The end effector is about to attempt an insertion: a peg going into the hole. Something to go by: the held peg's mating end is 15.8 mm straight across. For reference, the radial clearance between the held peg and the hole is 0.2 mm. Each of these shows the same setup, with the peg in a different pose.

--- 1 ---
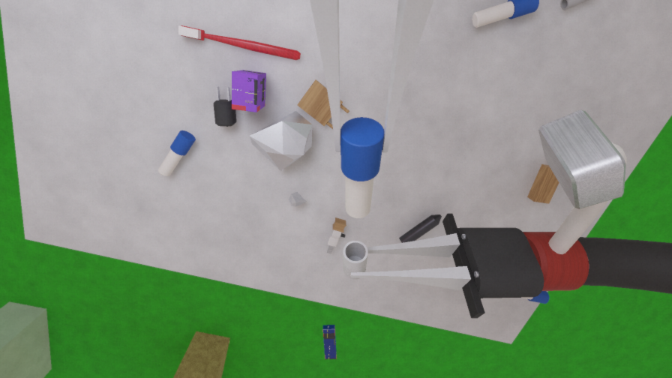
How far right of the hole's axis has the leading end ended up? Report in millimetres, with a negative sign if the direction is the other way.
0
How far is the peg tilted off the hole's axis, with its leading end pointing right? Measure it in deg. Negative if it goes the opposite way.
0
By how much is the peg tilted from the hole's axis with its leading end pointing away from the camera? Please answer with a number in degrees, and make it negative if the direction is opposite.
0
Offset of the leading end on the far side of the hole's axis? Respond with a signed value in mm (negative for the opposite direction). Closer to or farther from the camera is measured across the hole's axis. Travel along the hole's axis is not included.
0
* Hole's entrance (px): [355, 251]

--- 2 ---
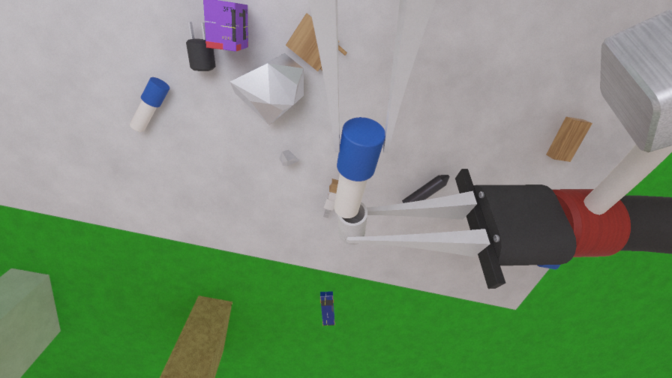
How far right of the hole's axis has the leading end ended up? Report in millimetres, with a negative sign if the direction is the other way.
-4
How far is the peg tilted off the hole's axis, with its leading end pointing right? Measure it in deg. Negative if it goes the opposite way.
-7
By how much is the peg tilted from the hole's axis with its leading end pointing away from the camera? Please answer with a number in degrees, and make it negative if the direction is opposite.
-6
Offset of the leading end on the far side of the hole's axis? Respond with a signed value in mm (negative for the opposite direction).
-1
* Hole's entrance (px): [352, 212]

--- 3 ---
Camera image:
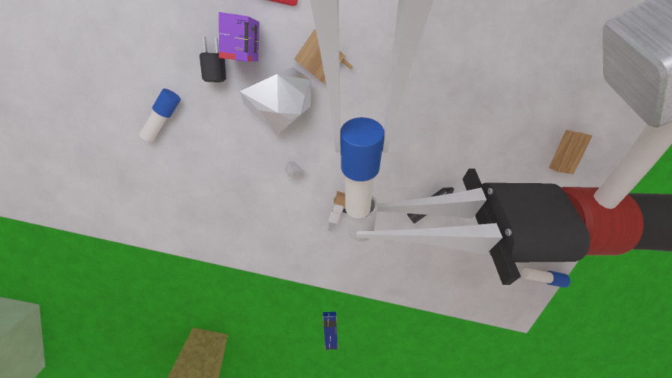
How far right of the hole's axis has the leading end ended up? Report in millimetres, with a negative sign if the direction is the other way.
-3
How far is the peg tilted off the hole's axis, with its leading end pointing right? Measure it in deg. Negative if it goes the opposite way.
0
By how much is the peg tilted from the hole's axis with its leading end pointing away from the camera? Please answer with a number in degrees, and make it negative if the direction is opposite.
0
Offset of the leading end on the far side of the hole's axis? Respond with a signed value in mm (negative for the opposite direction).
-5
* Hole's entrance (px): [362, 204]

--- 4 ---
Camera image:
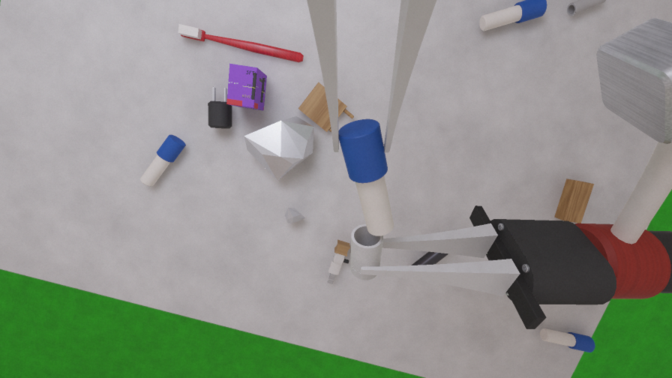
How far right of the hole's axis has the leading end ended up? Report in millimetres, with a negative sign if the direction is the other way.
8
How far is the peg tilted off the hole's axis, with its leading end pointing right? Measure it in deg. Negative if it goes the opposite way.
14
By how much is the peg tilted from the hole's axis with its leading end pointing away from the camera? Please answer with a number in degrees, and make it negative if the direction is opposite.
-4
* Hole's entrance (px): [367, 235]

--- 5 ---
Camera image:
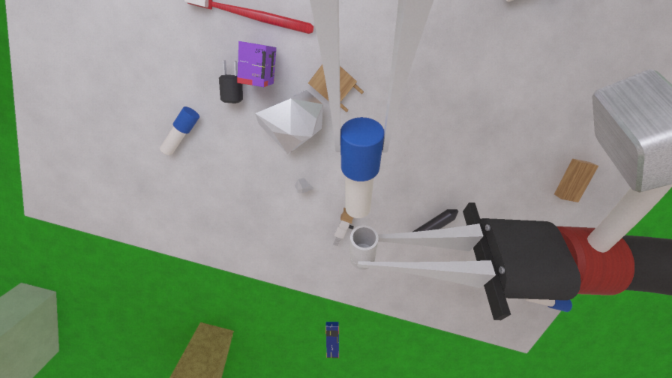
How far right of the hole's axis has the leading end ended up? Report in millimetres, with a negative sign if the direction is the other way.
-6
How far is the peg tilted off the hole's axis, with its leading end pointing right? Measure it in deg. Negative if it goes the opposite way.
0
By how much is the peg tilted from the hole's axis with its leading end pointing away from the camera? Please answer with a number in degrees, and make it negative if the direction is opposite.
0
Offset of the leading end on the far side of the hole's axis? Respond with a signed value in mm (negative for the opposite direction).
5
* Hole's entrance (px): [364, 237]

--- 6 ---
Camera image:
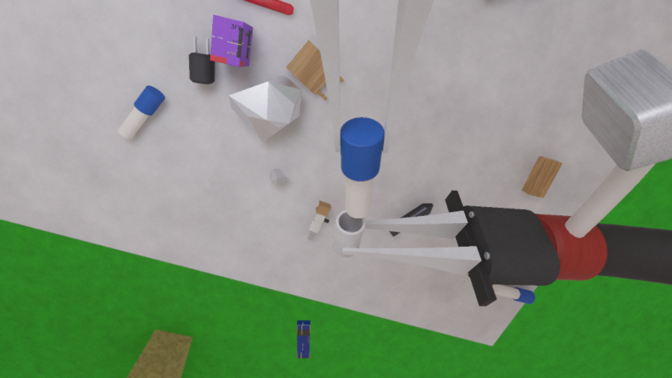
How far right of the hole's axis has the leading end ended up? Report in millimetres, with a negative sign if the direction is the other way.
3
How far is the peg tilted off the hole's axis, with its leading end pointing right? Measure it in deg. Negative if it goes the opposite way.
5
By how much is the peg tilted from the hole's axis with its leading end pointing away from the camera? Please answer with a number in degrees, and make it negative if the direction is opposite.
2
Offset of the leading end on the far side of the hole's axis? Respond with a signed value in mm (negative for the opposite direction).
3
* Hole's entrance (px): [350, 221]
